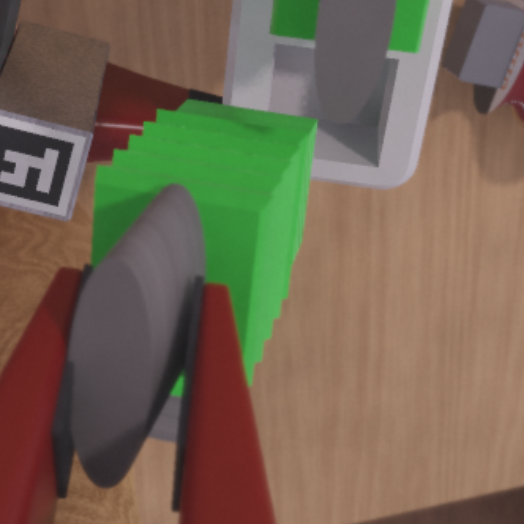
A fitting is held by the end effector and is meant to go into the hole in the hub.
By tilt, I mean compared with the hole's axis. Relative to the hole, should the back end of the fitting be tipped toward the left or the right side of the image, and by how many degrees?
Toward the right side, 7.5 degrees
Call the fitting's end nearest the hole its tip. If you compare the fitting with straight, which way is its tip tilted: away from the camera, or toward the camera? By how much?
Away from the camera, 9.1 degrees
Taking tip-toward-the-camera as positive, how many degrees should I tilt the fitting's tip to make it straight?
9.1 degrees
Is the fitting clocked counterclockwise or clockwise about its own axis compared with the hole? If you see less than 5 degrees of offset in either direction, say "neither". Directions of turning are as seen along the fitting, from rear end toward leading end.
neither
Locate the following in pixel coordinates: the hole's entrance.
(327, 106)
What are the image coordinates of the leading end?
(246, 168)
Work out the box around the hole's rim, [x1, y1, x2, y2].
[260, 43, 399, 167]
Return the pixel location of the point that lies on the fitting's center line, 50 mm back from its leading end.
(128, 348)
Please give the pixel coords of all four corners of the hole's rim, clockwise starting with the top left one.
(274, 43), (399, 59), (378, 167), (260, 151)
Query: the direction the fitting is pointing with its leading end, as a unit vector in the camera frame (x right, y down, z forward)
[0.28, -0.32, 0.90]
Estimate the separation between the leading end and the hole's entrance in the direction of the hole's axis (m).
0.0209 m
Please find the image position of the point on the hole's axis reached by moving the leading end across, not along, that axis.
(321, 176)
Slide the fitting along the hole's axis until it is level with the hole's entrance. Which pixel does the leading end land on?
(261, 100)
